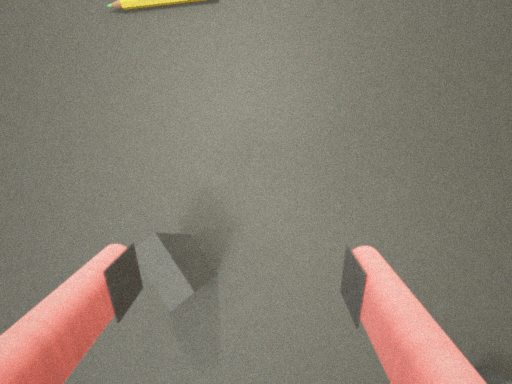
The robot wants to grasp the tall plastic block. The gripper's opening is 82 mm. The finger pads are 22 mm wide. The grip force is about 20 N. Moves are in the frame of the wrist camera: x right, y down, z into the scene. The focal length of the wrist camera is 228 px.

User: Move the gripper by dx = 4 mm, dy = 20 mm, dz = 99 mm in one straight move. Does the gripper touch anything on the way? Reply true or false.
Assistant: true
